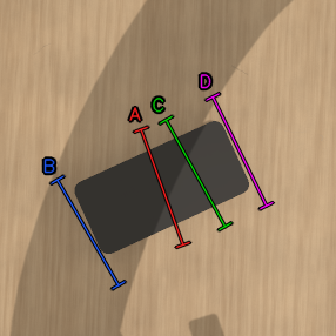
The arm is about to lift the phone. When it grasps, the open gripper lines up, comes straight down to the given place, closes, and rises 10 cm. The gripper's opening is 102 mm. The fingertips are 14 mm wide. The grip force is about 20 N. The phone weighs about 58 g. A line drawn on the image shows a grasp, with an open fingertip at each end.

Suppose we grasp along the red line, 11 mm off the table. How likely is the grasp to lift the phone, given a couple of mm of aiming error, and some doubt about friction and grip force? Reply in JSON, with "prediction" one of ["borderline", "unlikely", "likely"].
{"prediction": "unlikely"}
